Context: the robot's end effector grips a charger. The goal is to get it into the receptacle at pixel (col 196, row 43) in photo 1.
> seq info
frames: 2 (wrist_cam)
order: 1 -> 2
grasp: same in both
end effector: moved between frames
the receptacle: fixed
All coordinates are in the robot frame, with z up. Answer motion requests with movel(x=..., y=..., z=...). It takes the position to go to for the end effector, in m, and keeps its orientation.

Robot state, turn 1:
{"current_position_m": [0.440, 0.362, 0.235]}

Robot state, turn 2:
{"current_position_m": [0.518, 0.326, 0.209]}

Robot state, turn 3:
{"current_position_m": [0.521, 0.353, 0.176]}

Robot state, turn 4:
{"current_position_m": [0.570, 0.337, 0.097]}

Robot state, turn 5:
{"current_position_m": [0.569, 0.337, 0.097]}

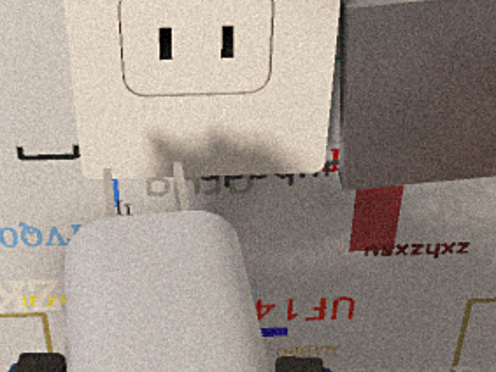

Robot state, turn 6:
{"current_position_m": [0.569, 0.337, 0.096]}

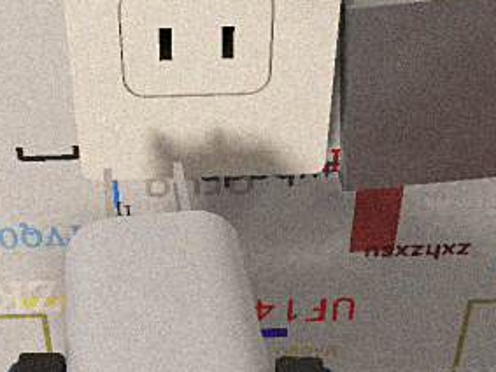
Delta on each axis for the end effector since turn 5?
[0.000, 0.000, -0.001]
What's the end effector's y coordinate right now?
0.337 m
